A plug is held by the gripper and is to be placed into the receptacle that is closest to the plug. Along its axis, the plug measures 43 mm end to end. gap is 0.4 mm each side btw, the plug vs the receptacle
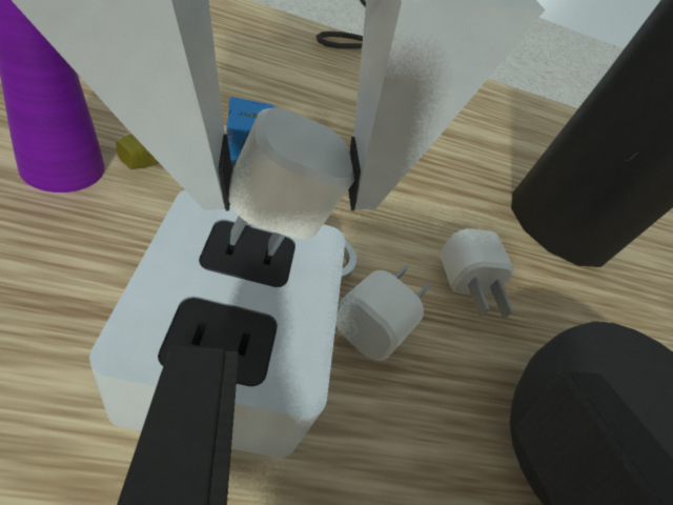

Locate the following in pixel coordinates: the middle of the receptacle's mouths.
(250, 251)
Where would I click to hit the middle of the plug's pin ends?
(251, 243)
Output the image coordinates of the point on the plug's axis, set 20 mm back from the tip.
(275, 201)
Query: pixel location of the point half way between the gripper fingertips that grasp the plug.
(290, 193)
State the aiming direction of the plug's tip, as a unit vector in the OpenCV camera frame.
[-0.48, 0.61, 0.63]
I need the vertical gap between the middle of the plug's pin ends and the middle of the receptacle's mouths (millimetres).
6 mm
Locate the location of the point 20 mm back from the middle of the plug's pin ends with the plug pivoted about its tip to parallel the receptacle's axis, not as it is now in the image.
(260, 198)
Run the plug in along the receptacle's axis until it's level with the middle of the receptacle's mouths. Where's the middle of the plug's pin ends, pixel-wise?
(249, 256)
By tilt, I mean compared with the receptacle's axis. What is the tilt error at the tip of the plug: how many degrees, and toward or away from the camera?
3° toward the camera
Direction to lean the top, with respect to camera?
Toward the camera.
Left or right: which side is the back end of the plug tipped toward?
Right
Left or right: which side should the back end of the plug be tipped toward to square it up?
Left
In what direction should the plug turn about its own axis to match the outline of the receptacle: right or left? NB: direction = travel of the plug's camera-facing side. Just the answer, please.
left
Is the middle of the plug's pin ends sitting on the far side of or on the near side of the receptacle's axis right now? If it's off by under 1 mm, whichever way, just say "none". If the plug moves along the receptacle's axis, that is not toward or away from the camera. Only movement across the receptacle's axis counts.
near side
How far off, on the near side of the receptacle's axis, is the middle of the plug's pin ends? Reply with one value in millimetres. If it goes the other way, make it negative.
+2
